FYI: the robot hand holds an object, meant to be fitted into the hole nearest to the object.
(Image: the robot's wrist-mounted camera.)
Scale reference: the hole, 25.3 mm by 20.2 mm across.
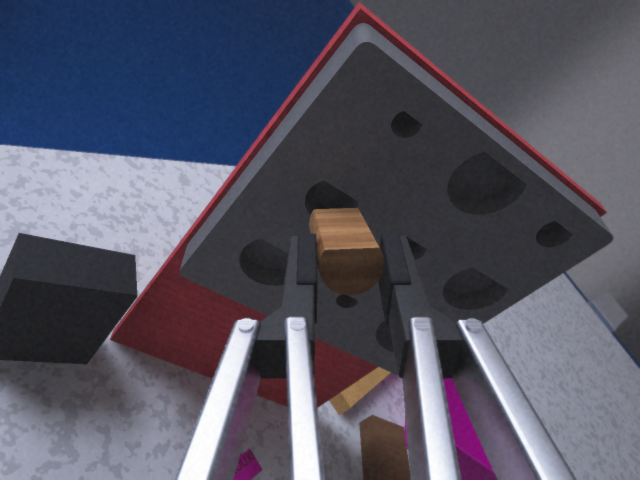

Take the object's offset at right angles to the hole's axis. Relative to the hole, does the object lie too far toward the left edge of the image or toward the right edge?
It lies too far toward the right edge.
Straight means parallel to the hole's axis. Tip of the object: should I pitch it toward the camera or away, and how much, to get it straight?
Toward, 20°
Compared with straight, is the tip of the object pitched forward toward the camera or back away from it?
The tip is pitched back away from the camera.
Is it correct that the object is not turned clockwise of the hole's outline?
Yes
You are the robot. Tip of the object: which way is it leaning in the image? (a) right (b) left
b
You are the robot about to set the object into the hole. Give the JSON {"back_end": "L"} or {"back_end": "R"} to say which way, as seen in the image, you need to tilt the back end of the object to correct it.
{"back_end": "L"}
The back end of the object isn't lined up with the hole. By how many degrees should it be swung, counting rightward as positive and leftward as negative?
-6°
